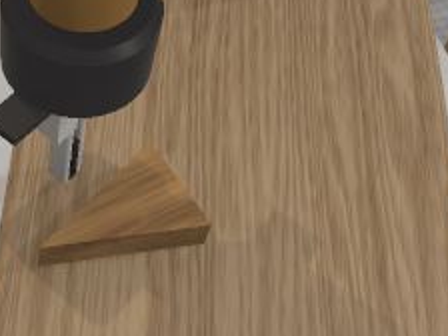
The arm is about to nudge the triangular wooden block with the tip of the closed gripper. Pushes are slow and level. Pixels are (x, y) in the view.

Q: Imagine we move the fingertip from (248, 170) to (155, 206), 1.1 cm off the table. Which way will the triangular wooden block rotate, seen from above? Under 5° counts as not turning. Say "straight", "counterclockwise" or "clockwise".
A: straight
